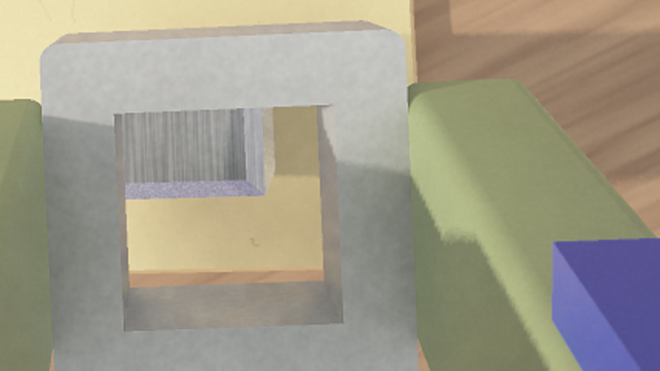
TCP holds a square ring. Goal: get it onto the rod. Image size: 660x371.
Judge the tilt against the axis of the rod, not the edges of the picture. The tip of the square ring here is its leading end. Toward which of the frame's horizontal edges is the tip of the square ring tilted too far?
Toward the top edge
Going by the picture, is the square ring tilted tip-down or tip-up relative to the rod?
tip-up
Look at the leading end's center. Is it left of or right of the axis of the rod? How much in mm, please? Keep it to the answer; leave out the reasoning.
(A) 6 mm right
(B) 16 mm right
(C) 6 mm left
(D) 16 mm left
A
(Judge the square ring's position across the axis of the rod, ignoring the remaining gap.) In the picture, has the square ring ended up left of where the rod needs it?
No
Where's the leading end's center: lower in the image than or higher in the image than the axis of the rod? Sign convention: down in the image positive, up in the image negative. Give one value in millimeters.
7
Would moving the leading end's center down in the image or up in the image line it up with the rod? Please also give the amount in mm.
up, 7 mm
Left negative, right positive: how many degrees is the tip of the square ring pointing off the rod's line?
-5.3°
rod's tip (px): (176,114)
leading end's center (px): (222,187)
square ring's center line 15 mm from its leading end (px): (227,213)
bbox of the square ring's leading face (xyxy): [54, 19, 390, 352]
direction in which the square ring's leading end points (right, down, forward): [0.04, -0.03, 1.00]
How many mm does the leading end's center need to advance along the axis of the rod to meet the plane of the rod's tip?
Unclear when looking along the axis: about 2 to 20 mm. A look from the side would settle it.
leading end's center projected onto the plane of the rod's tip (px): (227,180)
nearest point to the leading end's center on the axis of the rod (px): (167,117)
